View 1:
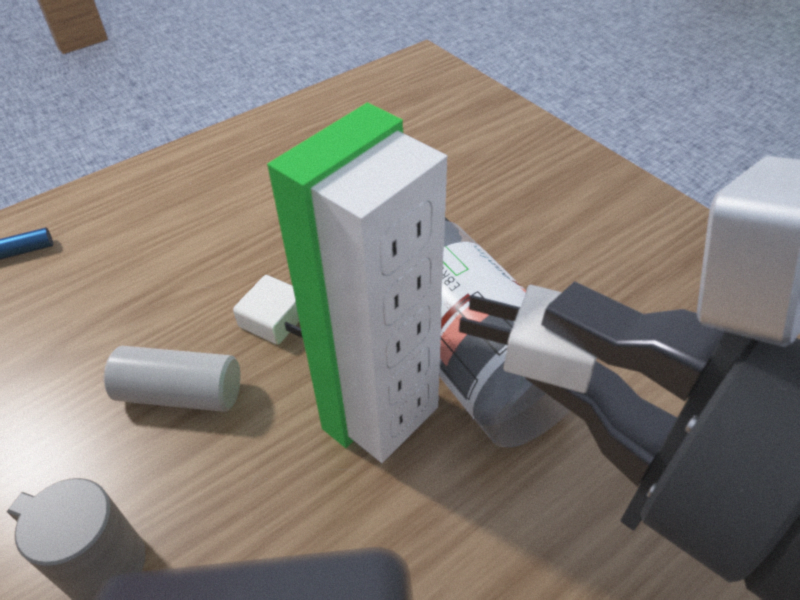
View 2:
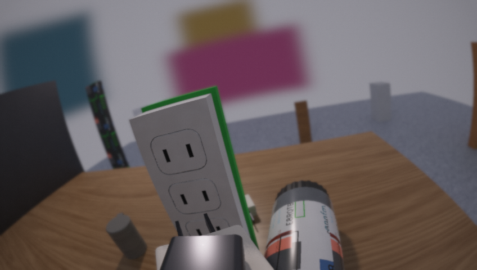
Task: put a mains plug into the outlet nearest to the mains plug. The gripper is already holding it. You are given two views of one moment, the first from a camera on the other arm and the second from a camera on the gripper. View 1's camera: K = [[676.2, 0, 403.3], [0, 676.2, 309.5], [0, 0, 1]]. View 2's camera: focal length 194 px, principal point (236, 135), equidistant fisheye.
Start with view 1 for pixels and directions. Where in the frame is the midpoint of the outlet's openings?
(407, 292)
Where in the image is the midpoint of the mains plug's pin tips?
(464, 312)
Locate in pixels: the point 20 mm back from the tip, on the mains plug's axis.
(519, 327)
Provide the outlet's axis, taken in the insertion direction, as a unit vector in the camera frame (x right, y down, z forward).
[-0.75, -0.49, 0.45]
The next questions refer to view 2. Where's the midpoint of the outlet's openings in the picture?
(194, 197)
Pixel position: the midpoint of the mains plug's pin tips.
(192, 222)
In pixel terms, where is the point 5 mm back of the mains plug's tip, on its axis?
(194, 229)
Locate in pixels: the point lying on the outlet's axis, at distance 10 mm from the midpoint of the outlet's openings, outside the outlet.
(191, 209)
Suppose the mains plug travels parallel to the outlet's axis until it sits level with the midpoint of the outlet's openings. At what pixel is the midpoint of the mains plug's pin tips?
(199, 192)
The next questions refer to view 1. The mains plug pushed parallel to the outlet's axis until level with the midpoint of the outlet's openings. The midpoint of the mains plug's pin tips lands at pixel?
(414, 281)
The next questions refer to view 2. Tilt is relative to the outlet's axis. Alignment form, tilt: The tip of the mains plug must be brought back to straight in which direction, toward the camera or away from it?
The tip must be brought back 11° toward the camera.
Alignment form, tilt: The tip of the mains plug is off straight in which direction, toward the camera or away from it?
The tip is off straight by 11° away from the camera.
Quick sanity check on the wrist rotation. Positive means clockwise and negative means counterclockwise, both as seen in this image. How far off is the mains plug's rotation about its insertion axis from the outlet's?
7°
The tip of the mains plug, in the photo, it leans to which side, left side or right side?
left
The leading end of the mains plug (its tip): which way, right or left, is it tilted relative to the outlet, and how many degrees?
Left, 18°
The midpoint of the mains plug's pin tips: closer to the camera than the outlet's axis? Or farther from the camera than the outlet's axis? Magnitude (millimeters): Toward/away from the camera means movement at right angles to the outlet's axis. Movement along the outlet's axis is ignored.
4 mm closer
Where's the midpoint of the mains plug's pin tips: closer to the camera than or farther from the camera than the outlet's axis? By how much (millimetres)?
4 mm closer
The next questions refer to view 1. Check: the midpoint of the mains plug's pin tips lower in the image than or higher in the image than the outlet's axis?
higher
